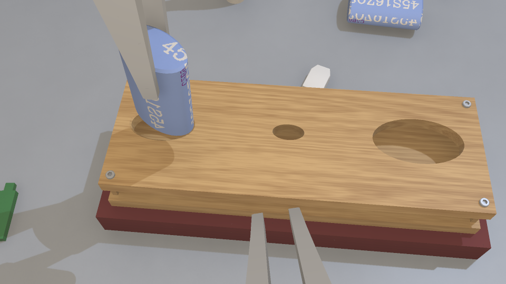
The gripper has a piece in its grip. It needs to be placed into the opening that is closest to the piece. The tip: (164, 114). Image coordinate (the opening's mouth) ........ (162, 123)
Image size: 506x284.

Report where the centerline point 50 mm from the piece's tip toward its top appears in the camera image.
(152, 52)
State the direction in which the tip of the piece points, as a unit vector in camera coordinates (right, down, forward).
[-0.05, 0.49, 0.87]
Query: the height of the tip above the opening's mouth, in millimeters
23.0 mm
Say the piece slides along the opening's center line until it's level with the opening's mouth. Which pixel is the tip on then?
(171, 137)
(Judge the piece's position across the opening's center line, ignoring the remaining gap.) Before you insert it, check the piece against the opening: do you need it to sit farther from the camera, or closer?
Farther
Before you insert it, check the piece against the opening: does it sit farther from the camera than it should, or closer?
Closer
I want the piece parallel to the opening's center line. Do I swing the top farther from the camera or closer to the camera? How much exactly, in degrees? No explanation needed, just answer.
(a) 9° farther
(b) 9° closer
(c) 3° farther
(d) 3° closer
c
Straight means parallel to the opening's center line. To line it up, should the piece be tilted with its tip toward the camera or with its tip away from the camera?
Tilt it 3° with its tip toward the camera.
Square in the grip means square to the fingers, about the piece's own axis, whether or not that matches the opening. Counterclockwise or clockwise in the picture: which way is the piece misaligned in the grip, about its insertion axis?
clockwise
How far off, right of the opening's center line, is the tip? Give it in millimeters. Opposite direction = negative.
+2.5
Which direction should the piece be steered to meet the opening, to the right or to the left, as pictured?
It should be steered to the left.
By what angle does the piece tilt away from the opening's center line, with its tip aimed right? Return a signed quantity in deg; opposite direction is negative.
-2
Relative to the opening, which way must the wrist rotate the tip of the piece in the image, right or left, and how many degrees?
Right, 2 degrees
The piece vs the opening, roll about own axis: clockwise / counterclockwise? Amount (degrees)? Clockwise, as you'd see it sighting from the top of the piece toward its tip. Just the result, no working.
clockwise, 30°
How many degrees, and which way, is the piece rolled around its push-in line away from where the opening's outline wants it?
30° clockwise.
